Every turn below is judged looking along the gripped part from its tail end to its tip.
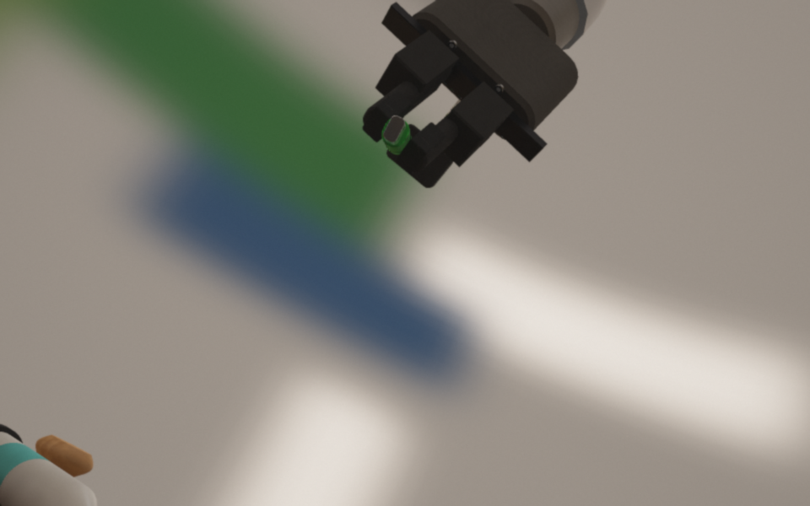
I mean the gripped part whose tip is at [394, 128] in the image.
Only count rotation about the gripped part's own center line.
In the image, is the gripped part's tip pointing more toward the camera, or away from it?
toward

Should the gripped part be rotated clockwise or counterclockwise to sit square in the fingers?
counterclockwise

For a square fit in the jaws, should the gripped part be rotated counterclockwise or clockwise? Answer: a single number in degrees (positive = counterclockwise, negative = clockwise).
16
